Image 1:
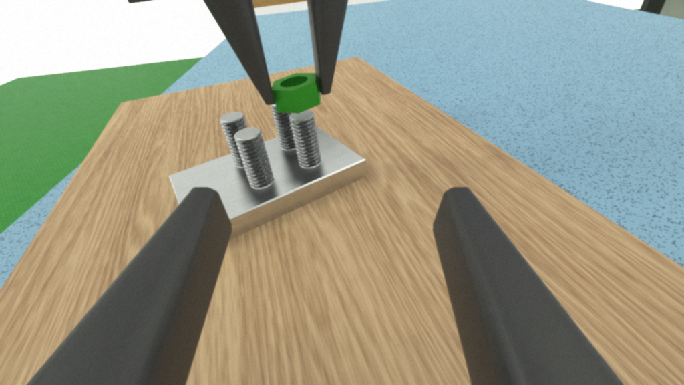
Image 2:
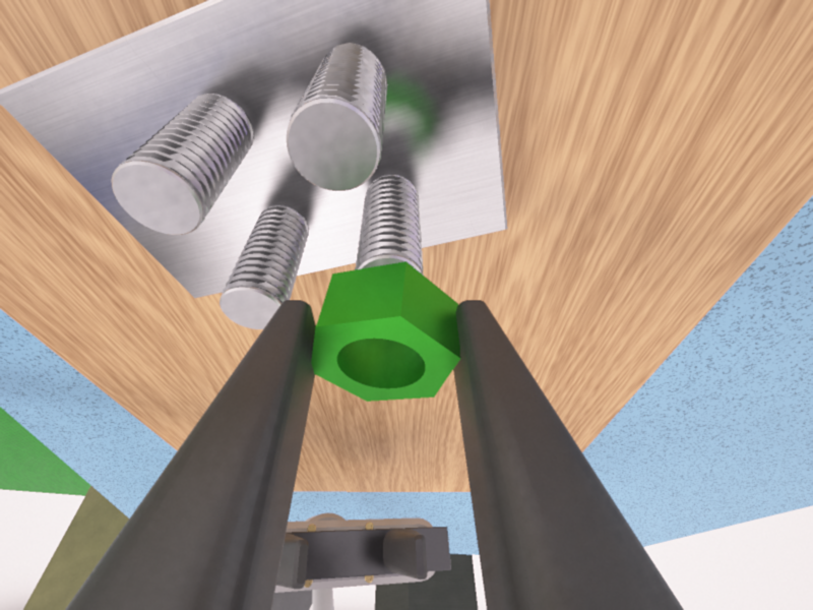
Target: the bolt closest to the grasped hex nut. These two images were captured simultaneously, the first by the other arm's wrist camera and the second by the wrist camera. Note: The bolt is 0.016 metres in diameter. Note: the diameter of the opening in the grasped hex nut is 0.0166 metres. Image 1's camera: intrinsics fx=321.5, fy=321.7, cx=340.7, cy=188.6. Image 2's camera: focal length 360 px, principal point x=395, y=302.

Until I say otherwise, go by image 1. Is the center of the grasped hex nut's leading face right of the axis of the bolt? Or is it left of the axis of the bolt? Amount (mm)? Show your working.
Leading end at x=299, y=103, bolt at x=301, y=114
Gap along the axis ≈ 7.7 mm
Pushed straight on, it lands at x=301, y=115
Its miss has a component of 0.3 px right
Scale that way ≈ 1.62 px/mm
Offset = 0.3 / 1.62 = 0.2 mm
Answer: 0.2 mm right
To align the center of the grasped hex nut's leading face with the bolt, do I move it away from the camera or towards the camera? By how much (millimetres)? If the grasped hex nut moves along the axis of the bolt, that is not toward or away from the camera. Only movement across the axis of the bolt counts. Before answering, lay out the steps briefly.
Image 1: leading end at x=299, y=103, bolt at x=301, y=114
Image 2: leading end at x=388, y=311, bolt at x=388, y=282
Let g be the gap along the axis, d the offset away from image 1's camera, and s the offset to the right in image 1
s ≈ 0.2 mm
In image 1 it looks 6.7 mm out along the axis: 0.92 g + 0.39 d = 6.7
In image 2 it looks 6.1 mm out along the axis: 0.69 g - 0.72 d + 0.05 s = 6.1
Solving: g = 7.7 mm, d = -1.1 mm
Answer: 1.1 mm away
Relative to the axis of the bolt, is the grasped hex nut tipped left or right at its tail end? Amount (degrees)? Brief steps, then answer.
Leading end at x=299, y=103
10 mm back along its center line: x=295, y=87
If it were straight, that would be at x=296, y=87
The difference has a component of 1.3 px left
At about 1.72 px/mm, that's 1.3 / 1.72 = 0.8 mm
Its tail end leans asin(0.8 / 10) = 5° that way, so its leading end points right
Answer: 5° left
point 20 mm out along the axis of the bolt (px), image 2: x=386, y=357
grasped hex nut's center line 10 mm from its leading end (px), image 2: x=383, y=349
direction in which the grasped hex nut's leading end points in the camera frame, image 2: [0.09, -0.72, 0.68]
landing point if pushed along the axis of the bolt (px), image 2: x=389, y=286
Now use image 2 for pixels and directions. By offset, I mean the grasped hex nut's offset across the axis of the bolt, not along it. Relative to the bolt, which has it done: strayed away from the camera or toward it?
away
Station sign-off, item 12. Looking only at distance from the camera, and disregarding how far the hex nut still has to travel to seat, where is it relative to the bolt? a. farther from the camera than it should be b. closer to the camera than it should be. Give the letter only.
a
